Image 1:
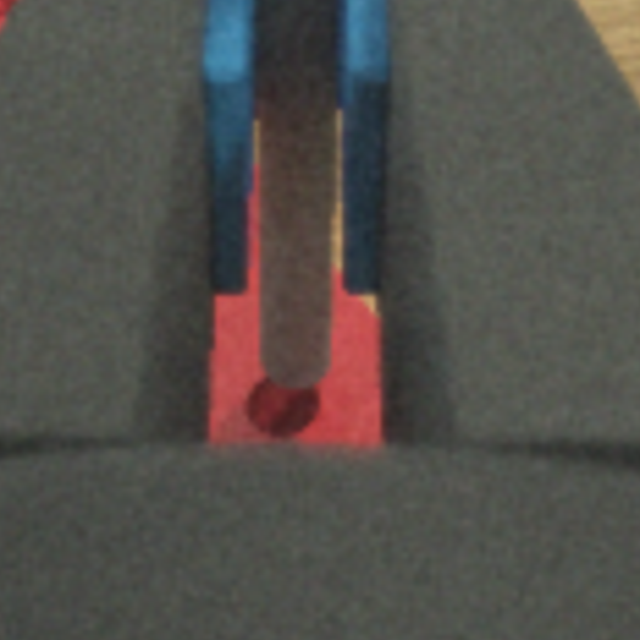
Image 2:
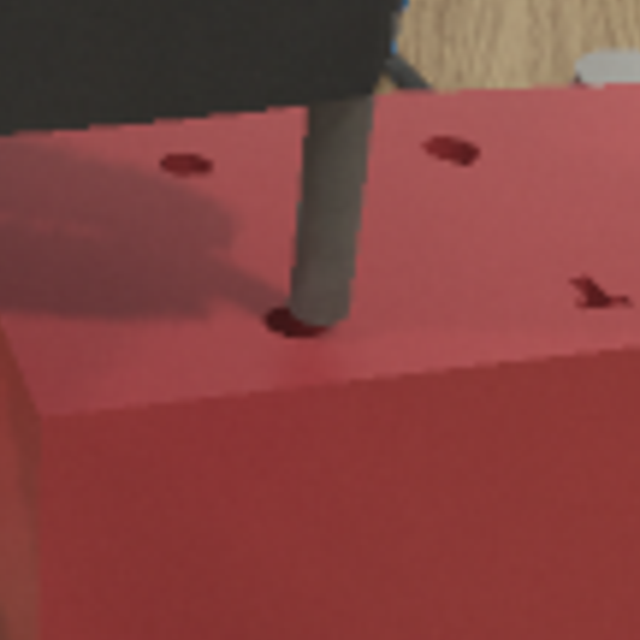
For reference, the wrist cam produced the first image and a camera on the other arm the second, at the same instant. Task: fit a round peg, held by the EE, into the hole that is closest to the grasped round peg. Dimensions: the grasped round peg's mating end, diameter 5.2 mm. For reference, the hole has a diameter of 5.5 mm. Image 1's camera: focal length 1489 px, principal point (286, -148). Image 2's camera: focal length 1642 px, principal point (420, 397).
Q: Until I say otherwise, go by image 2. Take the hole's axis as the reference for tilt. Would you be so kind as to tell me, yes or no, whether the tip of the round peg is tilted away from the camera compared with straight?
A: Yes
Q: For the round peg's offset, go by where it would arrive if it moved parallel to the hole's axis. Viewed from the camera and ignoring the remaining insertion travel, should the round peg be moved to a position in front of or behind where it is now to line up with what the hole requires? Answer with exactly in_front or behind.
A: behind
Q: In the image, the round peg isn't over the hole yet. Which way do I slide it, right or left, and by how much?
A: Left, 1.8 mm
